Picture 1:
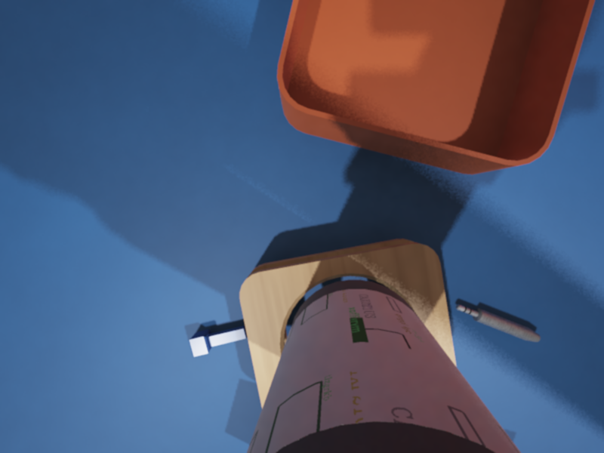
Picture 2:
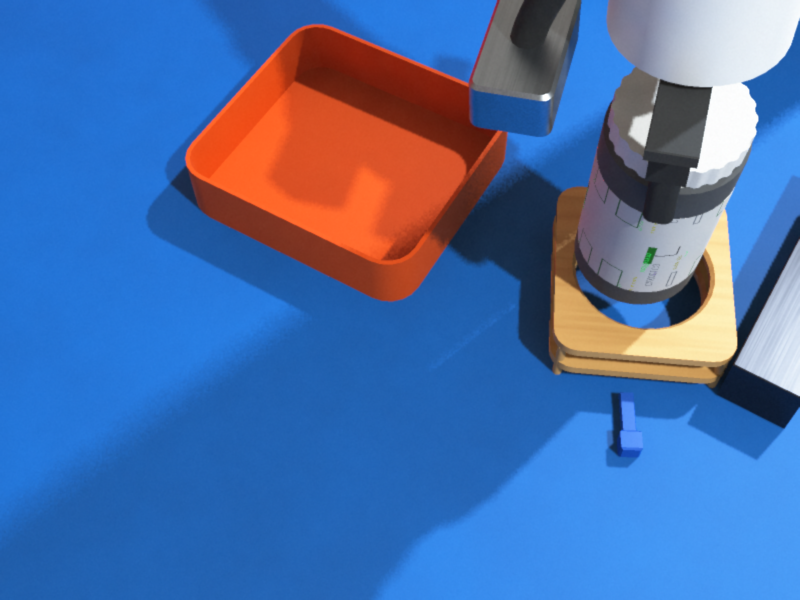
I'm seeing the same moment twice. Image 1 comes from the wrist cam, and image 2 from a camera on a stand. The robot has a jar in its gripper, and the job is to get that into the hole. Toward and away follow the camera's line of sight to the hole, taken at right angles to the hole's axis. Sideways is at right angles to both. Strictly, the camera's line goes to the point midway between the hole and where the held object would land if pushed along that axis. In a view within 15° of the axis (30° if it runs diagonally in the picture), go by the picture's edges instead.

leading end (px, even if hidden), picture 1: (355, 343)
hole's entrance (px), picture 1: (350, 343)
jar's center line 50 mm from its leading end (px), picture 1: (367, 423)
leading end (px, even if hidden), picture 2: (634, 251)
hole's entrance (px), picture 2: (643, 269)
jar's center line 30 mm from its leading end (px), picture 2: (644, 223)
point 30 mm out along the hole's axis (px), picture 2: (654, 236)
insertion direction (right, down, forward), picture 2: [0.01, 0.54, 0.84]
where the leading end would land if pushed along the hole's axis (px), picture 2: (629, 267)
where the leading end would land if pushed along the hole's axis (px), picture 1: (350, 330)

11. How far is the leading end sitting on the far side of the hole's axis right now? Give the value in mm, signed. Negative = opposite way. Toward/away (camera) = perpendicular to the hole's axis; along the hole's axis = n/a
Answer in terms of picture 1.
-7

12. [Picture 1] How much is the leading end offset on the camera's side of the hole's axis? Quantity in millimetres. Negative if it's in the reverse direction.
+7

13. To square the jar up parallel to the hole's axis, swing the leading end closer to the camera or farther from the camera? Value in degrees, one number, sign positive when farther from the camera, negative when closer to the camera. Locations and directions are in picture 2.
-6.7

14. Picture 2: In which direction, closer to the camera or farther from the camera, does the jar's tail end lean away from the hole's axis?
closer
